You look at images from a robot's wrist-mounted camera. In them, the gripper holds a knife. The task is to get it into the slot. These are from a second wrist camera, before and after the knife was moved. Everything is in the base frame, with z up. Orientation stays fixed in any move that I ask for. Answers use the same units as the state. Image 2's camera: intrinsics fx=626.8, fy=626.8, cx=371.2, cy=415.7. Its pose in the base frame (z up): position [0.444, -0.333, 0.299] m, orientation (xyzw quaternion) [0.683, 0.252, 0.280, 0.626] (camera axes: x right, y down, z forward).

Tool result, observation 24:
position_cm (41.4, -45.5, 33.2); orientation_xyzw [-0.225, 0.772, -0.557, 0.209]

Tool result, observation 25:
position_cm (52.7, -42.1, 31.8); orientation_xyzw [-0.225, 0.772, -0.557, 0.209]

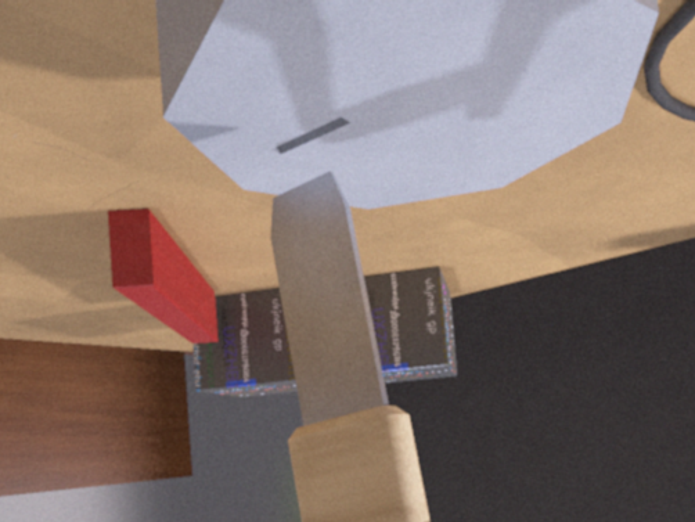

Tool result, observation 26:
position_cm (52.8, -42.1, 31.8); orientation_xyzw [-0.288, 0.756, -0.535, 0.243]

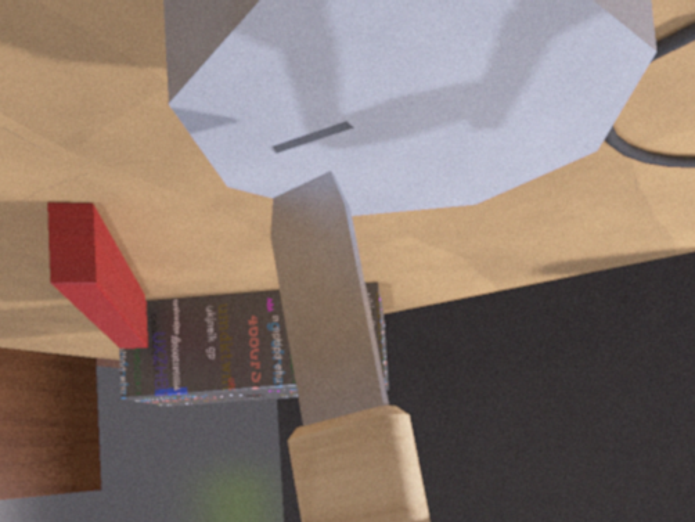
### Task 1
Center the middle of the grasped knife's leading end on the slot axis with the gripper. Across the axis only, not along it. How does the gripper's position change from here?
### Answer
(0.2, 0.1, 0.0)
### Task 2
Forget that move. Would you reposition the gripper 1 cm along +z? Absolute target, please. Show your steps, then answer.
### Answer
Now at (52.8, -42.1, 31.8)
Move by (0.0, 0.0, 1.0)
x: 52.8 + 0.0 = 52.8
y: -42.1 + 0.0 = -42.1
z: 31.8 + 1.0 = 32.8
Answer: (52.8, -42.1, 32.8)
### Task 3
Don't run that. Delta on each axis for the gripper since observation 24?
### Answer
(11.4, 3.4, -1.4)
